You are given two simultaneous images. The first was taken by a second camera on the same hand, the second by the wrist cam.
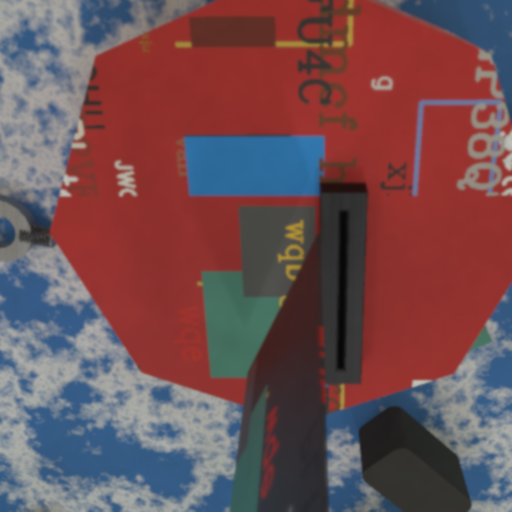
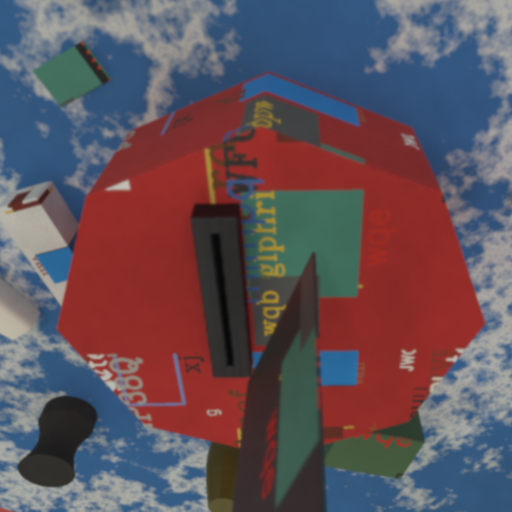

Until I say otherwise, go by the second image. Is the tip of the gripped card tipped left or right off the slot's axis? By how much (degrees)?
Right, 1°
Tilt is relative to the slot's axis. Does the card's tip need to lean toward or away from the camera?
It needs to lean toward the camera.
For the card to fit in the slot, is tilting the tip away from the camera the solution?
No
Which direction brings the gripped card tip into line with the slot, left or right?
Left
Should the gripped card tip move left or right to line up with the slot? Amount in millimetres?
Left, 18 mm
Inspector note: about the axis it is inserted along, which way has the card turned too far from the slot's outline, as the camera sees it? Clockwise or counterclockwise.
clockwise
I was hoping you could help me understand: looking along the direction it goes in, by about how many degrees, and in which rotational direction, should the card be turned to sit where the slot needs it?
23° counterclockwise
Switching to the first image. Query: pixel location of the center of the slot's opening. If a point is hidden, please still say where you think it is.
(342, 296)
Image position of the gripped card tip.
(281, 308)
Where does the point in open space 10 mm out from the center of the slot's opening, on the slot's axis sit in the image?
(343, 315)
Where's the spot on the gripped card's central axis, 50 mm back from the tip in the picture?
(271, 459)
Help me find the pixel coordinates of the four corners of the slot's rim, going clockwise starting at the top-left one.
(340, 213), (347, 213), (343, 370), (337, 370)
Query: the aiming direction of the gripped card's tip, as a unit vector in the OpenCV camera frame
[0.01, -0.46, 0.89]
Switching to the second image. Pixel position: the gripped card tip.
(279, 321)
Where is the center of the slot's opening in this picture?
(223, 306)
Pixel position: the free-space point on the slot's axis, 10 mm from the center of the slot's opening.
(219, 329)
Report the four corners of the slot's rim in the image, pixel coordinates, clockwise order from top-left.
(211, 235), (218, 235), (233, 366), (227, 366)
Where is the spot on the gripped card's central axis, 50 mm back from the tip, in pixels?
(271, 462)
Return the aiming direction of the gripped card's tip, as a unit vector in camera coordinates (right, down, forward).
[-0.01, -0.46, 0.89]
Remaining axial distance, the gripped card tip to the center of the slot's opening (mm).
7 mm
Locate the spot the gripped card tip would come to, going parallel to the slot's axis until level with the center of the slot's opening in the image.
(279, 306)
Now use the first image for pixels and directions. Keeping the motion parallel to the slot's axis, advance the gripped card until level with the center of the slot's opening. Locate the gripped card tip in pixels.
(282, 295)
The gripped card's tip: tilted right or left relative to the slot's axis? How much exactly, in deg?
0°
